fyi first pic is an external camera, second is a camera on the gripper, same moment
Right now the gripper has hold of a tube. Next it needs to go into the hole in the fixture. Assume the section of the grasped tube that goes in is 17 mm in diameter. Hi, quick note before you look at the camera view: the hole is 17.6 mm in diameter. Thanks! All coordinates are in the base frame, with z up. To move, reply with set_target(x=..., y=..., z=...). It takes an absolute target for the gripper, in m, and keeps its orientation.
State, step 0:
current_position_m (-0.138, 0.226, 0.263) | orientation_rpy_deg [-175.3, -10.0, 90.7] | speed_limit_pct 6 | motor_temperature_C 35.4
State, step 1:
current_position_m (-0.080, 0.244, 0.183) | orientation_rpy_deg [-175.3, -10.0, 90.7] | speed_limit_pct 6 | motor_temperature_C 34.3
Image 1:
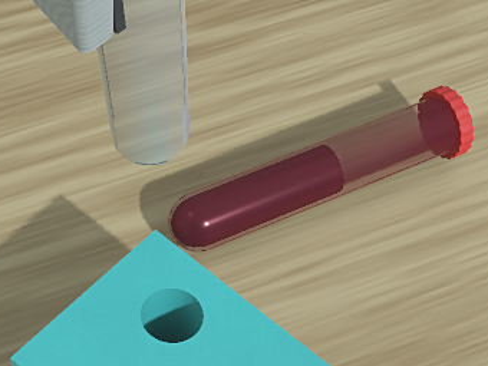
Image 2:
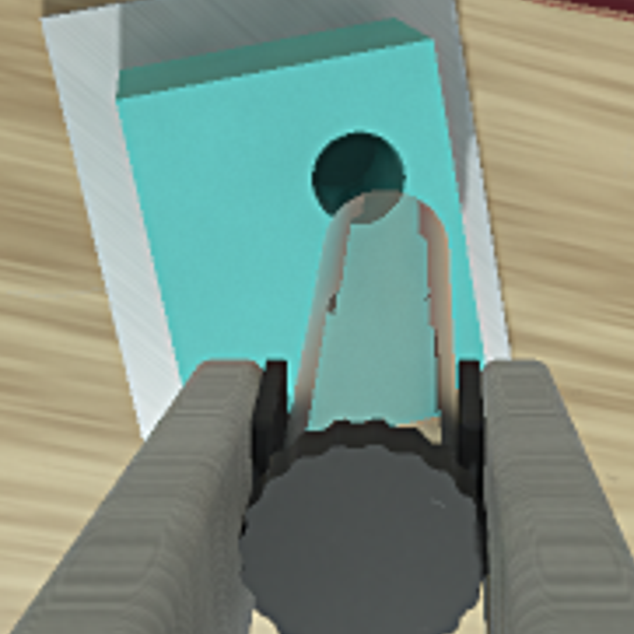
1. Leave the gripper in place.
set_target(x=-0.080, y=0.244, z=0.183)

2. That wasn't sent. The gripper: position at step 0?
(-0.138, 0.226, 0.263)

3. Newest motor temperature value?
34.3 C

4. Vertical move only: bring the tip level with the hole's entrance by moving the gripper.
set_target(x=-0.080, y=0.244, z=0.105)
